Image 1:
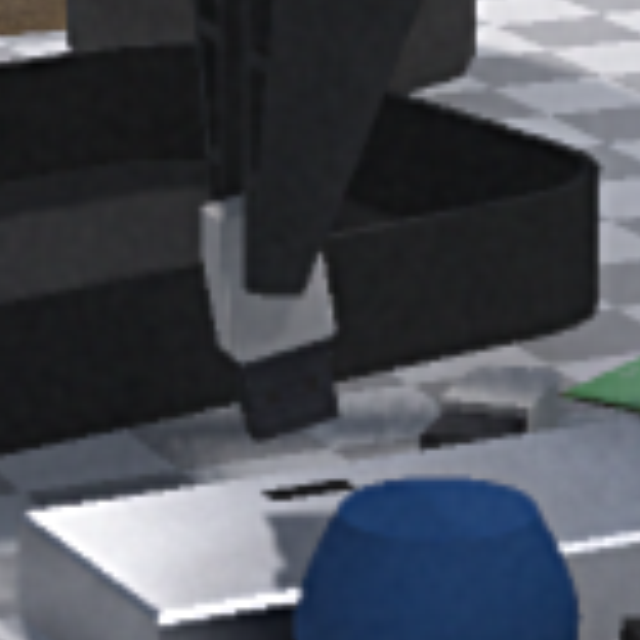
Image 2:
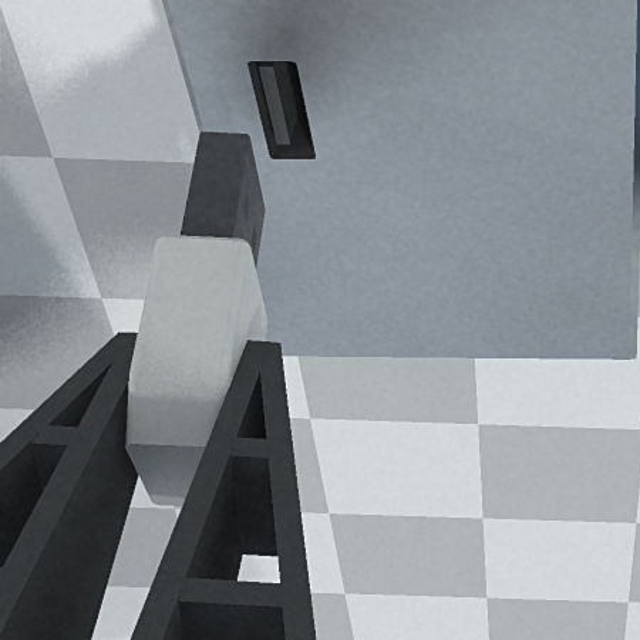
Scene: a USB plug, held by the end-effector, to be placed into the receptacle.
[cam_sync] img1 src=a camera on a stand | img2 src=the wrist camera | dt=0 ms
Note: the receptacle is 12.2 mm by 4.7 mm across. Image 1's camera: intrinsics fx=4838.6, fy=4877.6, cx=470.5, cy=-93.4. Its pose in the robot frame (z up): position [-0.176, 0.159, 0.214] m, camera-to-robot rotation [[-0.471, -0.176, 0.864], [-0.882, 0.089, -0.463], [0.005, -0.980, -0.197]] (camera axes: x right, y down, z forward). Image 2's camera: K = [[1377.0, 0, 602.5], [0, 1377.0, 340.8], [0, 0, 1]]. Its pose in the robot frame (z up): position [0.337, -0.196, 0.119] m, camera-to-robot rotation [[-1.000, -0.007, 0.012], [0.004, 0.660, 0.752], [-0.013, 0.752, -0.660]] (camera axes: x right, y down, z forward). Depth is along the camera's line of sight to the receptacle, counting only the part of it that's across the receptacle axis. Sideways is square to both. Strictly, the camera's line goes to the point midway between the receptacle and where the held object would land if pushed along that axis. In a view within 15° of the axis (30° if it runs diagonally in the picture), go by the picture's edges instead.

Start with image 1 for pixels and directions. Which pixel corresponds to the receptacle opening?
(309, 490)
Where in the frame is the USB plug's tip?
(293, 425)
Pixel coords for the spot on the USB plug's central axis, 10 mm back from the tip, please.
(280, 355)
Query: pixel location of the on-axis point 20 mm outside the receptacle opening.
(309, 342)
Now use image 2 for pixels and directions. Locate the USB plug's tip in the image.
(234, 171)
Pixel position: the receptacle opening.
(282, 112)
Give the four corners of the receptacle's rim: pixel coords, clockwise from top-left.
(246, 61), (296, 61), (316, 159), (270, 159)
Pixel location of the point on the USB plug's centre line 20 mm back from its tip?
(202, 355)
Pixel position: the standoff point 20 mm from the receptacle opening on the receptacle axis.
(245, 257)
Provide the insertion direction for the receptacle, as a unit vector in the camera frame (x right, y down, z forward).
[0.01, -0.75, 0.66]
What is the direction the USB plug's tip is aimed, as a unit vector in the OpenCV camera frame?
[0.00, -0.86, 0.51]
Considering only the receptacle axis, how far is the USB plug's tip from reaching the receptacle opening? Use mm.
8 mm
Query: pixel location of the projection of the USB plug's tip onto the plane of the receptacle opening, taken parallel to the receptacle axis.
(249, 117)
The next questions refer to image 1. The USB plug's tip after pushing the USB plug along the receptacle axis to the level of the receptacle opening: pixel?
(293, 483)
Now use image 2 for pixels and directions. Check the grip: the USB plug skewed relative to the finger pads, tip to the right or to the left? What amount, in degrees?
2 deg left
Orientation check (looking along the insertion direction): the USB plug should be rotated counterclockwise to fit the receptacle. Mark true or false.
True
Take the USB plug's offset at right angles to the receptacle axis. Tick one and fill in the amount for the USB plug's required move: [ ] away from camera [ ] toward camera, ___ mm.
Toward camera, 2 mm
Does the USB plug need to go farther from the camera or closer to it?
Closer to the camera, by 2 mm.
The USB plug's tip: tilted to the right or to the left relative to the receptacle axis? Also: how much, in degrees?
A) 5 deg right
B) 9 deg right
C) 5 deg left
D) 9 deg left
C
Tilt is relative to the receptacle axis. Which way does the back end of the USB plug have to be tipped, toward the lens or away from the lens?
Toward the lens
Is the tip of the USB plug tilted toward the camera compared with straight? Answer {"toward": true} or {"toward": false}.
{"toward": true}
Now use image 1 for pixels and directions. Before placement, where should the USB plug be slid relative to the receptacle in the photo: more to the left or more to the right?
It should be slid more to the right.
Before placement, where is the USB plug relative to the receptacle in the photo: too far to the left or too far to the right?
It's too far to the left.
